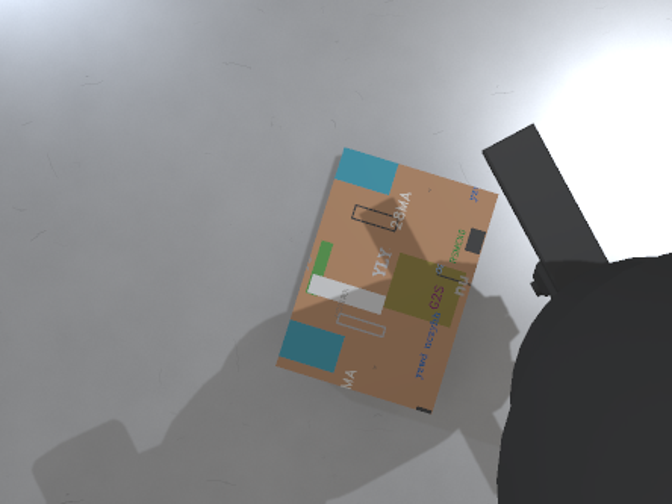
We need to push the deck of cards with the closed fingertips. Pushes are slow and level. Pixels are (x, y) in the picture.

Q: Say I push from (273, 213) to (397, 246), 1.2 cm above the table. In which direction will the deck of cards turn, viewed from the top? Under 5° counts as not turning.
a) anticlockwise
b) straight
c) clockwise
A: c
